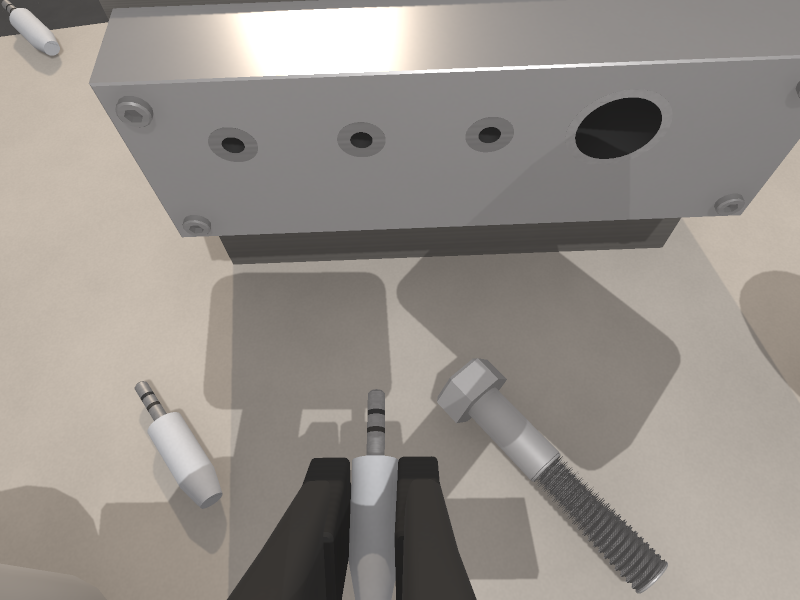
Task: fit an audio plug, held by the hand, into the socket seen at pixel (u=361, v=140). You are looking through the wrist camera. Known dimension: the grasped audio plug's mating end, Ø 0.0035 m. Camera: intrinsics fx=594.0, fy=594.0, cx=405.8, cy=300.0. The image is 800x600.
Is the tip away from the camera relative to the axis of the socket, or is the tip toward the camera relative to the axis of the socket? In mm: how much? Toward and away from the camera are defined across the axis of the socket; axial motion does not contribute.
31.4 mm away
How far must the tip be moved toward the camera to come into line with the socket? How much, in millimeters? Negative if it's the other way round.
31.4
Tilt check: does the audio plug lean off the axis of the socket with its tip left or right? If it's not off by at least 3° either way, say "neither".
neither
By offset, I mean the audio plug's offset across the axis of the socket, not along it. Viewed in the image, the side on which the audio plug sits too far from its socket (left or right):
Right
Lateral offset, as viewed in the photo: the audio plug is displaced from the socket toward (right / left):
Right
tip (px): (376, 391)
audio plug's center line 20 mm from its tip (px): (374, 493)
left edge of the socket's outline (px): (350, 140)
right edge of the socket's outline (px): (372, 140)
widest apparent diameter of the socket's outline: 23 px
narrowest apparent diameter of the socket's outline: 16 px
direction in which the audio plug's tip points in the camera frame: [-0.01, -0.88, 0.48]
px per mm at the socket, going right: 5.4
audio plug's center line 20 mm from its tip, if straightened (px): (377, 493)
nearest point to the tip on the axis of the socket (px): (360, 320)
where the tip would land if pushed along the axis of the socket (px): (374, 237)
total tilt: 2°
